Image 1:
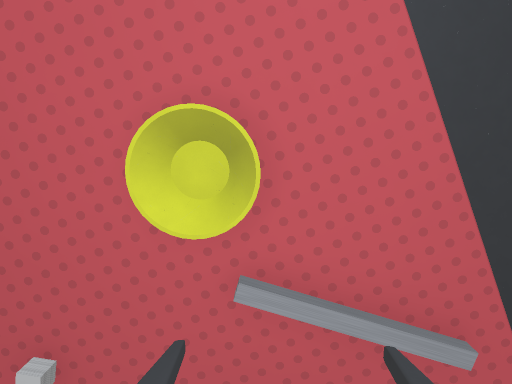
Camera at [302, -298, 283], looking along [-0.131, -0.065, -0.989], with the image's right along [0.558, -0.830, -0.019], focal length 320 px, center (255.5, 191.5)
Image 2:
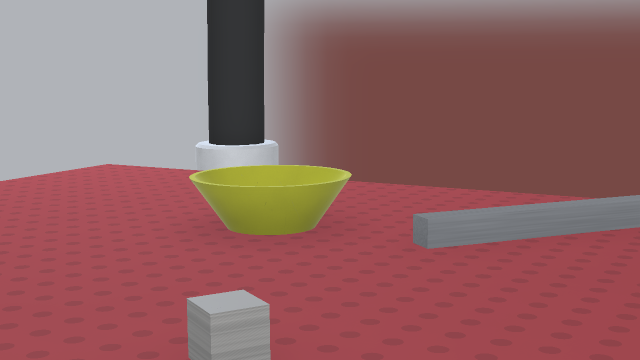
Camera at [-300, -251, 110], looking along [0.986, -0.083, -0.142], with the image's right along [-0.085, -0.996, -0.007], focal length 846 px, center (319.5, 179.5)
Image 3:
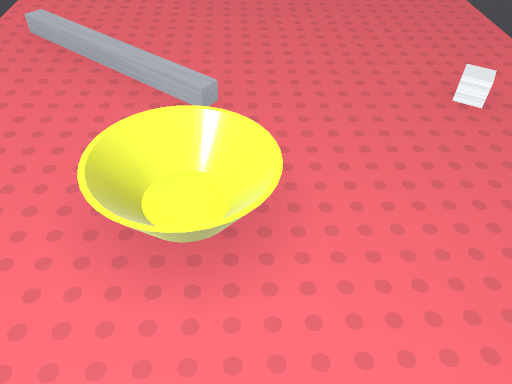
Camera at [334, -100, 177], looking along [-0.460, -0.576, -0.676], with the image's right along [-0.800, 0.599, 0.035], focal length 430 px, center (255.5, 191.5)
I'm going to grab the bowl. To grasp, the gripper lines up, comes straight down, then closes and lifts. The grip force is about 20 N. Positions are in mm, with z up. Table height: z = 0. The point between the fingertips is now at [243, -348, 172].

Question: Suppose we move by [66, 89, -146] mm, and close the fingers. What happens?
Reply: A finger hits the bowl on the way in.

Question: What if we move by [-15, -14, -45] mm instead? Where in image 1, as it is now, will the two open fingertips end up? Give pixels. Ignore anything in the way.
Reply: [213, 329] and [355, 333]

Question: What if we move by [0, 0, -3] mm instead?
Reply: [187, 341] and [381, 347]

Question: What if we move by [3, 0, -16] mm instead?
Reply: [197, 317] and [374, 323]

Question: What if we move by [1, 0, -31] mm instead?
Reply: [201, 304] and [360, 308]

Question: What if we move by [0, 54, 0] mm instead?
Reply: [62, 270] and [265, 275]

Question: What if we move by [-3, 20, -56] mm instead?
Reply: [175, 269] and [312, 272]
